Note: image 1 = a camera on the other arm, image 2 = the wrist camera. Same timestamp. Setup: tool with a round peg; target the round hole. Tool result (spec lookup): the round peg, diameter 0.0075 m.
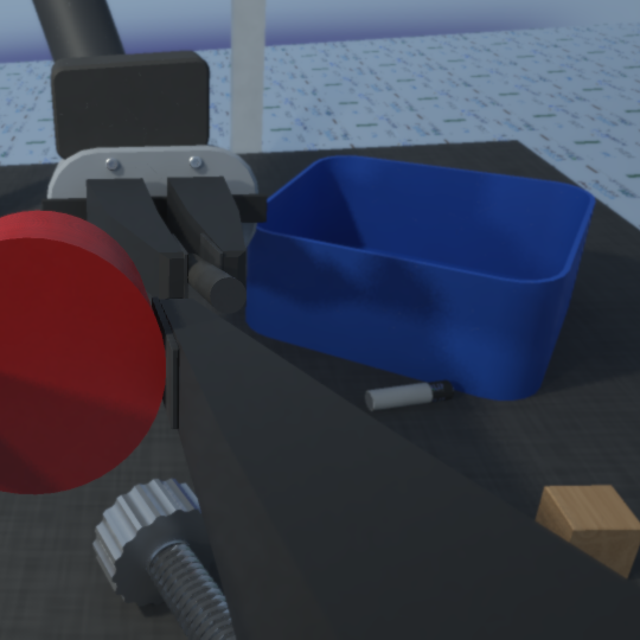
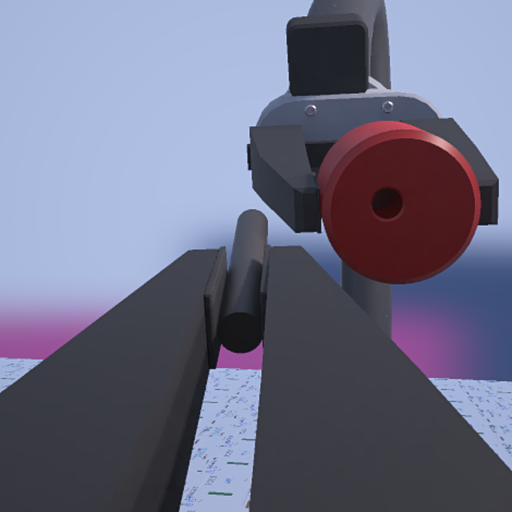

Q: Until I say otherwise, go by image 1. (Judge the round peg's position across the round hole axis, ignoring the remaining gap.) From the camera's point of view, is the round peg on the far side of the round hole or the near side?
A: The far side
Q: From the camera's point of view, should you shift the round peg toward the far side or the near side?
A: The near side
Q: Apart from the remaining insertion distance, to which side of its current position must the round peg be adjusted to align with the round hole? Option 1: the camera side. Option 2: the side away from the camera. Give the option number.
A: 1
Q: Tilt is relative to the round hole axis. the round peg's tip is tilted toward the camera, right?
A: yes
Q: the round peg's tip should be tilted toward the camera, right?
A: no
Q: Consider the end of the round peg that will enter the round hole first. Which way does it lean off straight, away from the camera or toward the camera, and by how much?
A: Toward the camera, 5°
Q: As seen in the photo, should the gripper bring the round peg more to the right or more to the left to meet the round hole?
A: It should bring it more to the left.
